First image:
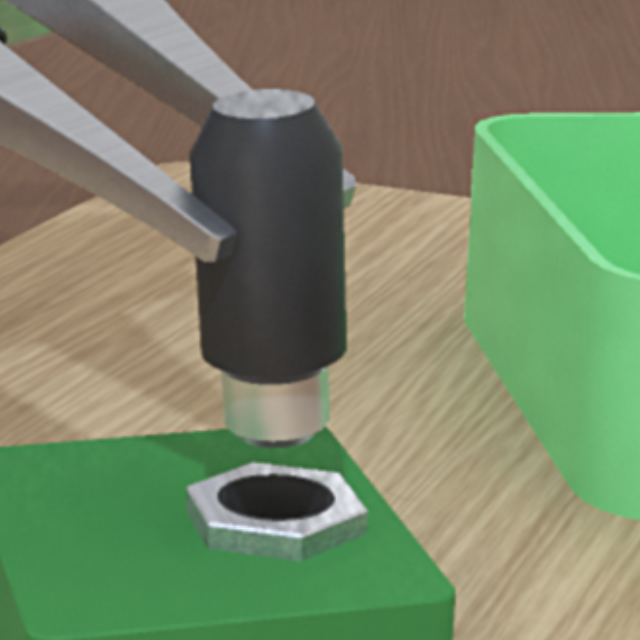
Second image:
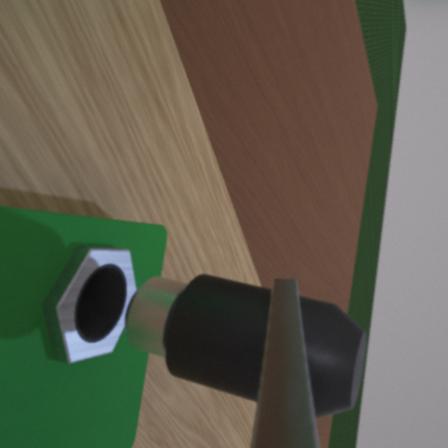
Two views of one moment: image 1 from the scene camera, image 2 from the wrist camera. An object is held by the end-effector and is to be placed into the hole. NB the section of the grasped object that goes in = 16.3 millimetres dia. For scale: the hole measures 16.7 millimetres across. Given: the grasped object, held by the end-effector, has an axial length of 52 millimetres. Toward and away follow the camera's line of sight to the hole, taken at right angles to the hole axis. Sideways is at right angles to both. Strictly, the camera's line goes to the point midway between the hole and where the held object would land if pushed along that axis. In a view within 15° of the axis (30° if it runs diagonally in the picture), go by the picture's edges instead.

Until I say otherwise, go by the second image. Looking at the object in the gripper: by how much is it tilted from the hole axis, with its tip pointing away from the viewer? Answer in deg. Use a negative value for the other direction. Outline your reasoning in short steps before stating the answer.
If it were straight, the object would be seen about 57° from end-on
It's seen about 60° from end-on
Its rear end leans 60 - 57 = 3° away from the viewer, so its tip points toward the viewer
Final answer: -3
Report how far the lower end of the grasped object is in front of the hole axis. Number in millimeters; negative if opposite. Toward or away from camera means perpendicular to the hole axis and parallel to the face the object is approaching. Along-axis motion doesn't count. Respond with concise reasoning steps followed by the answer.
The second image: tip at [139, 309], hole at [102, 302]
The first image: tip at [277, 432], hole at [276, 497]
Let g be the gap along the axis, d the offset away from the second image's camera, and s the offset downward in the second image
s ≈ 0.1 mm
In the second image it looks 8.6 mm out along the axis: 0.8 g + 0.61 d = 8.6
In the first image it looks 9.9 mm out along the axis: 0.92 g - 0.4 d - 0.04 s = 9.9
Solving: g = 10.8 mm, d = 0.0 mm
Final answer: 0.0
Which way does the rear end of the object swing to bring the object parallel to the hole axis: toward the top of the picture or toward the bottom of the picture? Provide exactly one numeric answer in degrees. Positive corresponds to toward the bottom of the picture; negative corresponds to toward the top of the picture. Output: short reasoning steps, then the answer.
Tip at [139, 309]
50 mm back along its center line: [349, 366]
If it were straight, that would be at [350, 348]
The difference has a component of 17.9 px toward the bottom of the picture
At about 5.44 px/mm, that's 17.9 / 5.44 = 3.3 mm
Its rear end leans asin(3.3 / 50) = 4° that way, so its tip points toward the top of the picture
Final answer: -4
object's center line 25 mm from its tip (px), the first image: [271, 279]
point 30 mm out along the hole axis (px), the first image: [280, 313]
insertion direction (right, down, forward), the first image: [-0.02, 0.93, 0.38]
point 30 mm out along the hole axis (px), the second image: [212, 322]
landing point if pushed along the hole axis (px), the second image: [102, 302]
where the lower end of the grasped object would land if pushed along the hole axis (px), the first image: [275, 496]
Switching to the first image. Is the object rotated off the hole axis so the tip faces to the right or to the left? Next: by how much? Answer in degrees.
3 degrees right
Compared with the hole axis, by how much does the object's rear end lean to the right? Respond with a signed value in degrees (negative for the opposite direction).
-3
